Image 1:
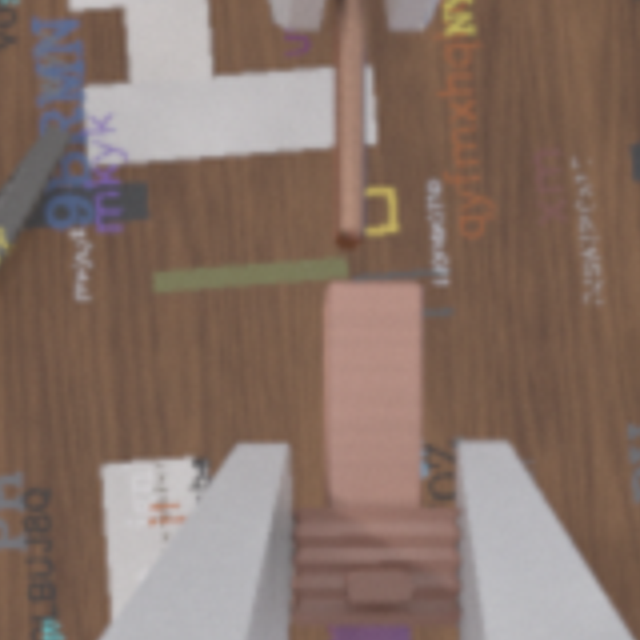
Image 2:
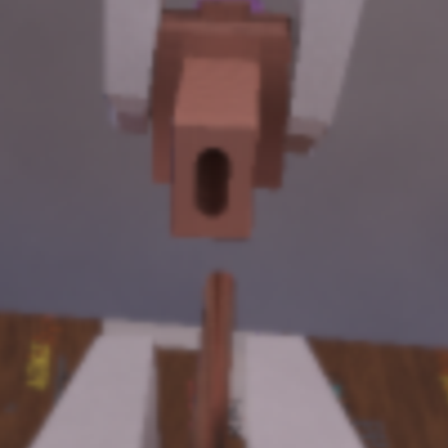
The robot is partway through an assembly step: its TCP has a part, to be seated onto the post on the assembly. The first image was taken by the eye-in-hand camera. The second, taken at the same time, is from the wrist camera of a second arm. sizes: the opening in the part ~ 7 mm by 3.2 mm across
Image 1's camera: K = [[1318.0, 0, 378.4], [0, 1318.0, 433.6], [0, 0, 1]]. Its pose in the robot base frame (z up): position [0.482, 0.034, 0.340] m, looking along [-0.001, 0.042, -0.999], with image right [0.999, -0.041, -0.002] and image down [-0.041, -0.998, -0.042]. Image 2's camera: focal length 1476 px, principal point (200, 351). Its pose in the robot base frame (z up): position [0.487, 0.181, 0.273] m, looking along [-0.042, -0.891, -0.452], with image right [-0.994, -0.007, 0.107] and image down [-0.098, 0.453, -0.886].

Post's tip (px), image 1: (350, 244)
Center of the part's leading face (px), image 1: (370, 295)
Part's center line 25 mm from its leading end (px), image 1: (371, 582)
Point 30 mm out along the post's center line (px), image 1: (350, 563)
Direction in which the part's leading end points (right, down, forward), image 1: [0.00, -1.00, 0.09]
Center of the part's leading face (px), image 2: (212, 182)
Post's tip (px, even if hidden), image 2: (220, 298)
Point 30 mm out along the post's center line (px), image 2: (230, 173)
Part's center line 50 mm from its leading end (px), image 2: (229, 24)
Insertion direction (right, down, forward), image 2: [-0.05, 0.49, -0.87]
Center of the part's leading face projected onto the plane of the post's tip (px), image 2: (209, 211)
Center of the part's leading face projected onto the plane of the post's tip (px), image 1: (370, 221)
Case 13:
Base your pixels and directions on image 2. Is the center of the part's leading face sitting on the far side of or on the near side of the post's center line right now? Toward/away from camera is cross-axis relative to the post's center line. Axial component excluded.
Near side
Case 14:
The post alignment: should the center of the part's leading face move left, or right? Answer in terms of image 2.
Right
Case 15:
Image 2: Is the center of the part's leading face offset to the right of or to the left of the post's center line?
Left
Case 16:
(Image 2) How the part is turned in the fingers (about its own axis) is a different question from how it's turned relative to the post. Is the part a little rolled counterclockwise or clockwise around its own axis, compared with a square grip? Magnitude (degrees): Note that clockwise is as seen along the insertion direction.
Clockwise, 5°
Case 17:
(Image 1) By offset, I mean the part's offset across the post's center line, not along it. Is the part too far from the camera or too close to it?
Too close to the camera, by 8.6 mm.
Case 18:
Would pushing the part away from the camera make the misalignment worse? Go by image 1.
No
